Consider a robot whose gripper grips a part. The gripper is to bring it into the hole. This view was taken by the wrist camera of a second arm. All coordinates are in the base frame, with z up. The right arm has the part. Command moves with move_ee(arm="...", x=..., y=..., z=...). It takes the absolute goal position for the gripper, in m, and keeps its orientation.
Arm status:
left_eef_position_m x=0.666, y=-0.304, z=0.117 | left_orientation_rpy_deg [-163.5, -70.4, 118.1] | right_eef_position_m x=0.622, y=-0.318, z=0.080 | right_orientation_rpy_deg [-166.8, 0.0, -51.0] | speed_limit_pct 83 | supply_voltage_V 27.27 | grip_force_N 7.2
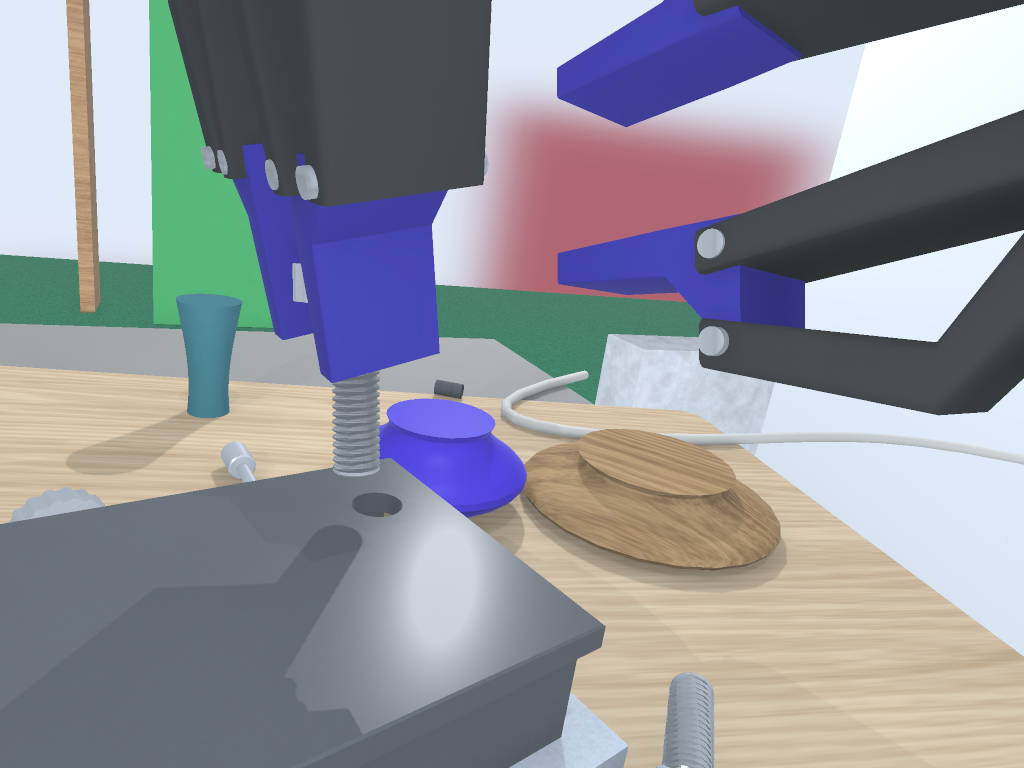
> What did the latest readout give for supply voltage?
27.27 V
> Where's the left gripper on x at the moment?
0.666
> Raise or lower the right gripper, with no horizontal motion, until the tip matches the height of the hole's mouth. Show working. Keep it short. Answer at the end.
Now at x=0.622, y=-0.318, z=0.080
Move by x=0.000, y=0.000, z=-0.009
x: 0.622 + 0.000 = 0.622
y: -0.318 + 0.000 = -0.318
z: 0.080 - 0.009 = 0.071
Final answer: move_ee(arm="right", x=0.622, y=-0.318, z=0.071)
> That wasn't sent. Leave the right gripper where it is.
move_ee(arm="right", x=0.622, y=-0.318, z=0.080)
